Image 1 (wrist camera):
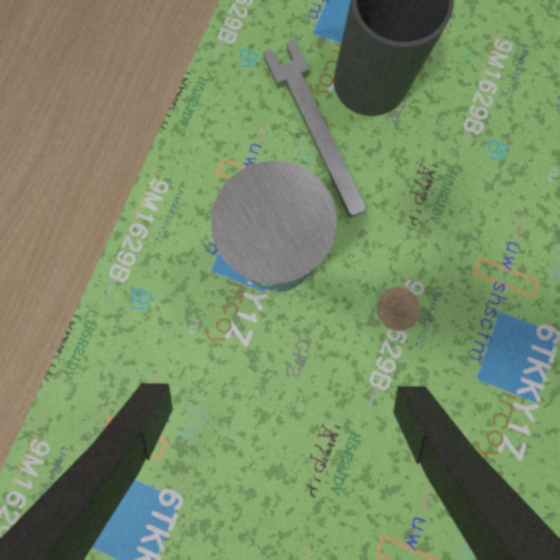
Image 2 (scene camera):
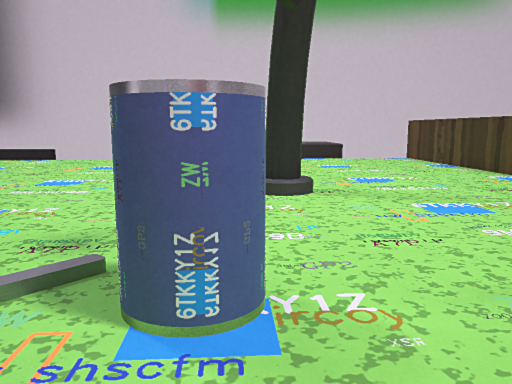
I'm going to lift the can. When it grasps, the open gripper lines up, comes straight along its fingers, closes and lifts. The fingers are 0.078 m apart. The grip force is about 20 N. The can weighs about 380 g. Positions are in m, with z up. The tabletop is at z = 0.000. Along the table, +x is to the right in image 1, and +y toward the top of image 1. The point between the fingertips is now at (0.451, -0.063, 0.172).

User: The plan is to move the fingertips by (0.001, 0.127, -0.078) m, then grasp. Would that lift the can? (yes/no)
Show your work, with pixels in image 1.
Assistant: Open fingertips: (224, 160) and (343, 160)
Their height above the table: 0.094 m
Way in: clear.
The fingers overlap it by 0.020 m from their tips.
They meet a corner or a slope.
That's too steep for friction to hold.
Answer: no
